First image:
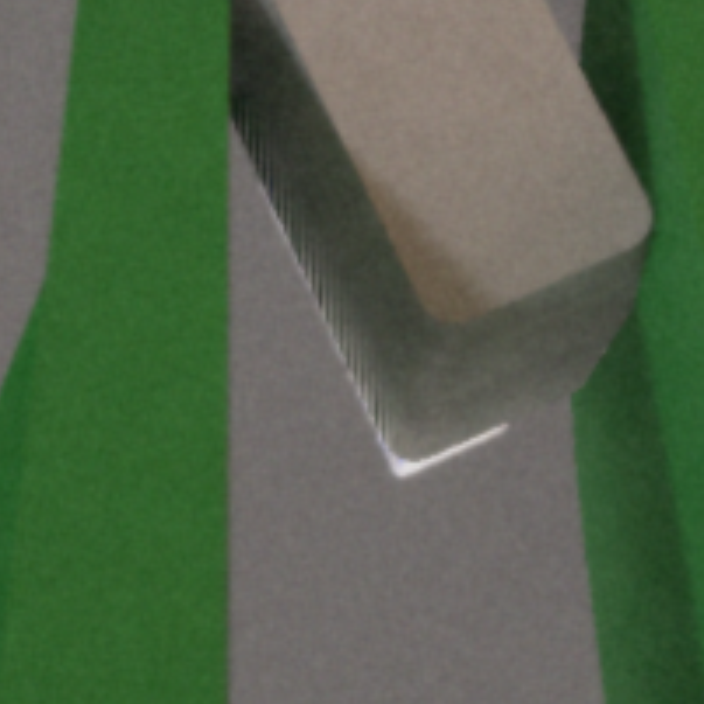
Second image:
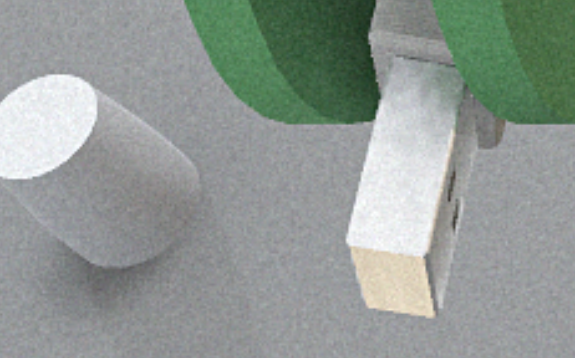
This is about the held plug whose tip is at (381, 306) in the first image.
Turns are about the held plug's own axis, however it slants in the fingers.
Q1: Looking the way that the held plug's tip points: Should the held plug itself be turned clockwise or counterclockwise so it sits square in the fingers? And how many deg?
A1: clockwise, 24°

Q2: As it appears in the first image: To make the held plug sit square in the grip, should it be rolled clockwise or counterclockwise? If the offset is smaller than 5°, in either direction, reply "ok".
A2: clockwise

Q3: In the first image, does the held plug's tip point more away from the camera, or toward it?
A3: away
